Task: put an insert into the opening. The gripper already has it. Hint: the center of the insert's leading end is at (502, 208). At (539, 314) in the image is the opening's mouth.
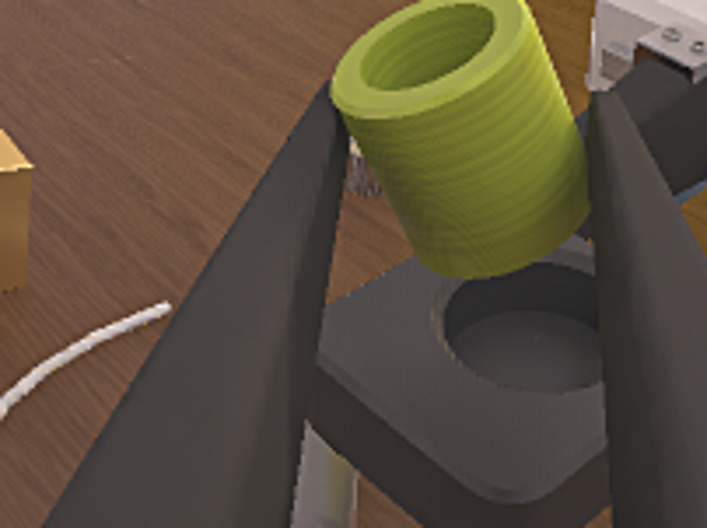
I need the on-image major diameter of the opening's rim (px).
193
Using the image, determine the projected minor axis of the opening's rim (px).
130
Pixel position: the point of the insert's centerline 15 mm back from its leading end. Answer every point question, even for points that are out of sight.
(464, 126)
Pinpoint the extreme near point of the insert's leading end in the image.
(497, 275)
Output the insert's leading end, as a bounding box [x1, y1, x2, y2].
[412, 144, 596, 278]
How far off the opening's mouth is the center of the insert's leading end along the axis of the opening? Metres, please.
0.0284 m
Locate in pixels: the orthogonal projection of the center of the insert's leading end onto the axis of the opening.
(553, 173)
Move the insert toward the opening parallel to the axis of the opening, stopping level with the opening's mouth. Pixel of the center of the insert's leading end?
(493, 350)
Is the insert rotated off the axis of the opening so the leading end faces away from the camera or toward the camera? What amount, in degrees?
3° away
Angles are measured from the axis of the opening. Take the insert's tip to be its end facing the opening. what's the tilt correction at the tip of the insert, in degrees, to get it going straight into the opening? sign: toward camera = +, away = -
+3°
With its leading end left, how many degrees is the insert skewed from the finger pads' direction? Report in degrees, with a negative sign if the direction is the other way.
-23
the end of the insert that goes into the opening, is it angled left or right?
right
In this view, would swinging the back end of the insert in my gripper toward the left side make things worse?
Yes
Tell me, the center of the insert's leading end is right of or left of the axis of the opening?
left
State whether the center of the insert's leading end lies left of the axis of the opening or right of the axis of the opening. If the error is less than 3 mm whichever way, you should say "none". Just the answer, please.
left
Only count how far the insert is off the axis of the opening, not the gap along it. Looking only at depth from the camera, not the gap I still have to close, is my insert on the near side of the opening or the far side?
It's on the near side.
